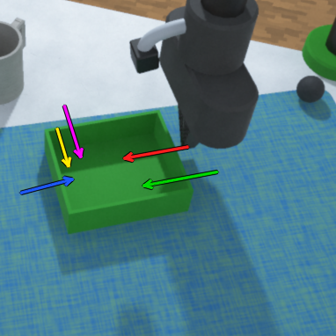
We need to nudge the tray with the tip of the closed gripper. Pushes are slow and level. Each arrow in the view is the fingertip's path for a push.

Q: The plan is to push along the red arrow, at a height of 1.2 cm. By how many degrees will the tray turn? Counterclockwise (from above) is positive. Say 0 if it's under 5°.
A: 6
